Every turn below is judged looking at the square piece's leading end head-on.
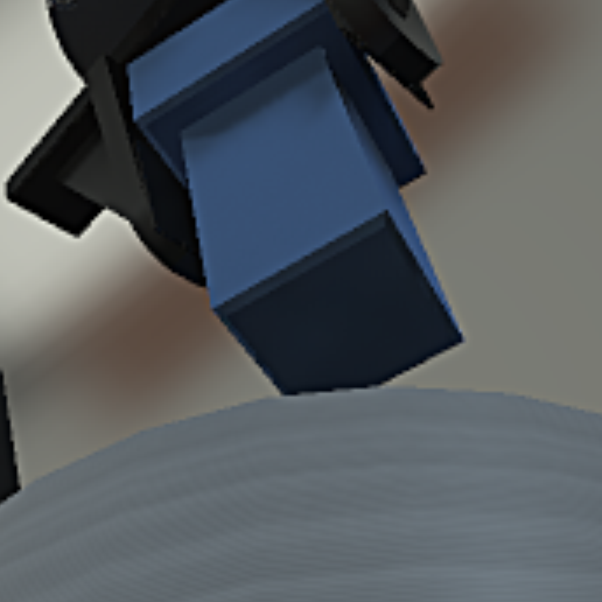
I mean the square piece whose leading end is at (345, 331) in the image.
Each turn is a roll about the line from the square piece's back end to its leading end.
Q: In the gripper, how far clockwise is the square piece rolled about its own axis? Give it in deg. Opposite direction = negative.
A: 17
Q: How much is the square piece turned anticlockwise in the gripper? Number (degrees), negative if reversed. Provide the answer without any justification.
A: -17
